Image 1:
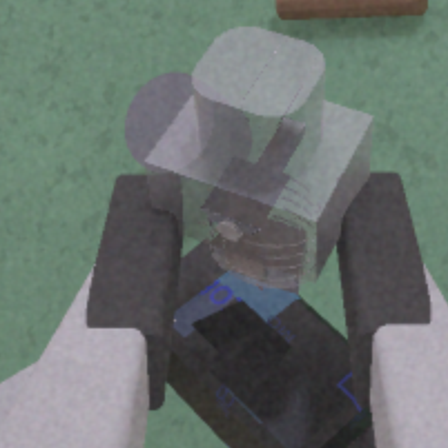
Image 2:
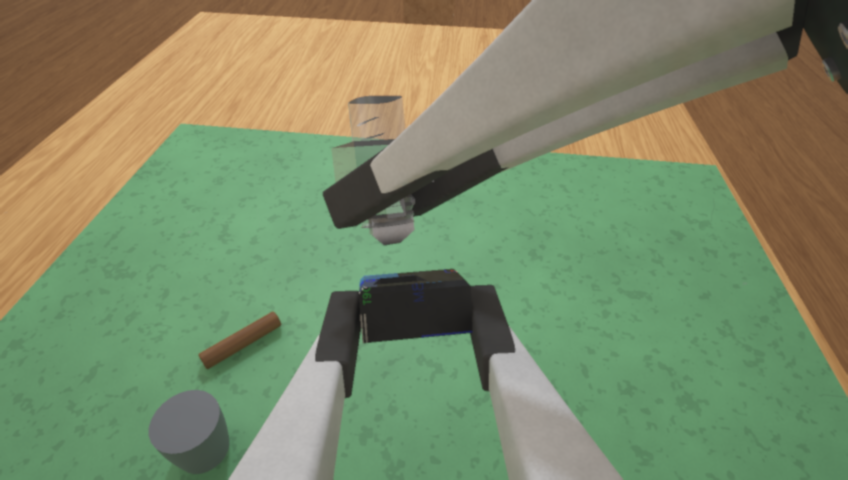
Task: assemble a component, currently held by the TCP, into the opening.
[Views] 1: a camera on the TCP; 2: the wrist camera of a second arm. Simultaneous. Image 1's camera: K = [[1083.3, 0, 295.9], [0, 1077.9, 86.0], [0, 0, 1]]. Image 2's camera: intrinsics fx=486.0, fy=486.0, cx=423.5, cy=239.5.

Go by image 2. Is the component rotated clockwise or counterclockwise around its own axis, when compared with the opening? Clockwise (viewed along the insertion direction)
Counterclockwise

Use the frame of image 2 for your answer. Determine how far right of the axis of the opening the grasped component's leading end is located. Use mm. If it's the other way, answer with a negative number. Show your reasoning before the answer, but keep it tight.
Tip at (390, 243), opening at (399, 279)
Gap along the axis ≈ 10.4 mm
Pushed straight in, it lands at (392, 276)
Its miss has a component of 6.2 px left
Scale that way ≈ 3.21 px/mm
Offset = 6.2 / 3.21 = 1.9 mm
Answer: -1.9

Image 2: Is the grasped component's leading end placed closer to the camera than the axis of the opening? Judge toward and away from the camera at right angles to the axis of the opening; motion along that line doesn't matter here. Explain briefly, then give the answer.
Image 2: tip at (390, 243), opening at (399, 279)
Image 1: tip at (266, 274), opening at (245, 339)
Let g be the gap along the axis, d the offset away from image 2's camera, and s the offset to the right in image 2
s ≈ -1.9 mm
In image 2 it looks 11.4 mm out along the axis: 0.98 g + 0.2 d = 11.4
In image 1 it looks 3.5 mm across the axis (right is positive): 0.79 d + 0.62 s = 3.5
Solving: g = 10.4 mm, d = 5.9 mm
Answer: No

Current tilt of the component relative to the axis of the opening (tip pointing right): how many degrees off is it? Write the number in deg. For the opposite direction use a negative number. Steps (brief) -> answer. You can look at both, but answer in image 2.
Tip at (390, 243)
30 mm back along its center line: (380, 147)
If it were straight, that would be at (383, 147)
The difference has a component of 3.6 px left
At about 3.26 px/mm, that's 3.6 / 3.26 = 1.1 mm
Its back end leans asin(1.1 / 30) = 2° that way, so its tip points right
Answer: 2

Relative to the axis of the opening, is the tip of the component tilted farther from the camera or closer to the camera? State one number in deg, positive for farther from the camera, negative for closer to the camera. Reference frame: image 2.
0

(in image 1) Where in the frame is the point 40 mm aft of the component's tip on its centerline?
(259, 94)

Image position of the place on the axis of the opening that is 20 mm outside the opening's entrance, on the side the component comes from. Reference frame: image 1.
(243, 269)

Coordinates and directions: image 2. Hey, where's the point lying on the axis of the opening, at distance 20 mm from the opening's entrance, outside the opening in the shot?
(394, 214)

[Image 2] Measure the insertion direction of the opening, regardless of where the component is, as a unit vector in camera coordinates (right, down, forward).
[0.06, 0.99, 0.12]

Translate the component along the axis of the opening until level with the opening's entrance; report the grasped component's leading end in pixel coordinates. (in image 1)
(266, 310)

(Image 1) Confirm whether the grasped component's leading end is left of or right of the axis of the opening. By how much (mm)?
Right, 3.4 mm
